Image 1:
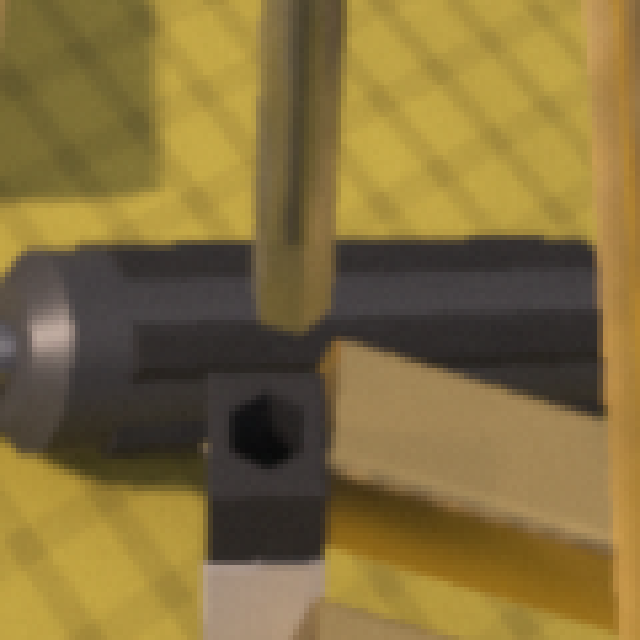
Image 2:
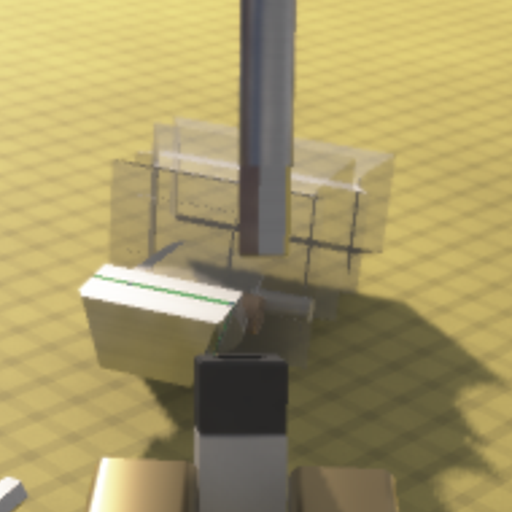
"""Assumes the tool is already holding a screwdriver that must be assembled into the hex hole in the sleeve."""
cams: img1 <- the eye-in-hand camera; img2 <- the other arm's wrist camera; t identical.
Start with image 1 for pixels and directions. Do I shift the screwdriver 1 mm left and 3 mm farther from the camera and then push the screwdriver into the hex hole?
No. That move goes the wrong way. Turn the screwdriver 12 deg clockwise, as seen from its rear end. Shift the screwdriver 1 mm left and 3 mm closer to the camera. Then guide it straight in.
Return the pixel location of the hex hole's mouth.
[267, 430]
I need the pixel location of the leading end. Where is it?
[291, 301]
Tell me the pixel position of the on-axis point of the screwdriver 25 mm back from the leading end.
[301, 65]
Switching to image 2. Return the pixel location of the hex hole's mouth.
[240, 357]
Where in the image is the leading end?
[264, 257]
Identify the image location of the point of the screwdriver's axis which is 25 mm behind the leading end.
[267, 25]
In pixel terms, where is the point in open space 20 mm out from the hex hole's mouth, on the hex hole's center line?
[241, 179]
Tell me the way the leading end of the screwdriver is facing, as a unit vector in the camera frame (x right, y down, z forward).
[-0.01, 0.98, 0.20]
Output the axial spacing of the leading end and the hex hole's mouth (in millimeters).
11 mm
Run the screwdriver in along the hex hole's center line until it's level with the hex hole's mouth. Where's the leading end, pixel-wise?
[263, 358]
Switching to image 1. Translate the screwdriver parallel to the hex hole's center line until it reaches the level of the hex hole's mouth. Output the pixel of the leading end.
[287, 400]
